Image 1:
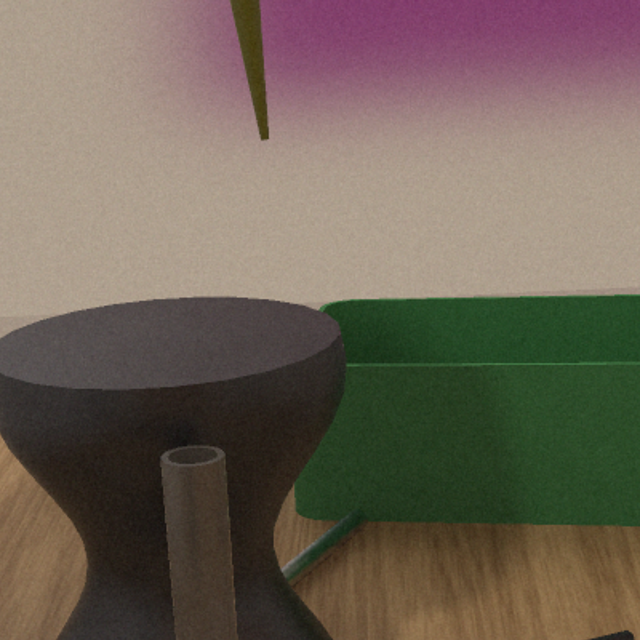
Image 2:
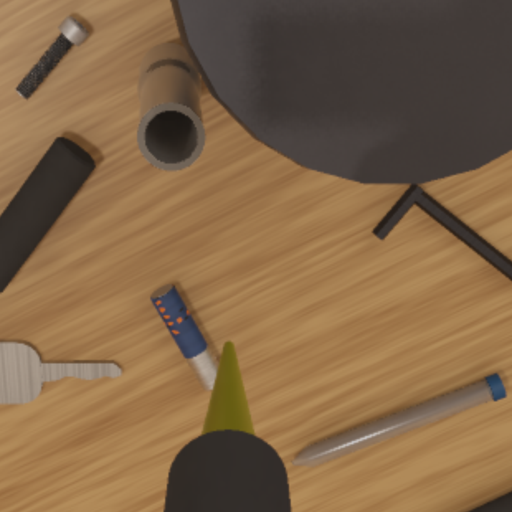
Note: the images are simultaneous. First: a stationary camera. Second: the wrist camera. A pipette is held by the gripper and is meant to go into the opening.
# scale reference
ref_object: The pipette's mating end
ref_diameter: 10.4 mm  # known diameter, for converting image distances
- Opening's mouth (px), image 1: [192, 455]
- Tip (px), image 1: [265, 139]
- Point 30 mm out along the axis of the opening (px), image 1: [184, 346]
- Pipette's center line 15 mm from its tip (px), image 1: [255, 76]
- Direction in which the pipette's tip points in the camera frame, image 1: [0.16, 0.90, 0.40]
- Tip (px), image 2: [228, 346]
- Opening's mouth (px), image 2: [171, 137]
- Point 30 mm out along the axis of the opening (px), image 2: [172, 166]
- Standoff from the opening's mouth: 81 mm
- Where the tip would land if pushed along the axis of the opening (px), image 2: [210, 220]
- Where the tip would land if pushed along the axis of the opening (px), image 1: [281, 453]
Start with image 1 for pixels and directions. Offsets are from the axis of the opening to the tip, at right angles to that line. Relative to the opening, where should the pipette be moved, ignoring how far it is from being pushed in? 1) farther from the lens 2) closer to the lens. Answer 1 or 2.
1
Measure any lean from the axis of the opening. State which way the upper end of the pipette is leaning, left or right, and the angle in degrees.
Left, 5.4 degrees
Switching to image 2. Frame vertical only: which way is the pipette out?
Toward the bottom
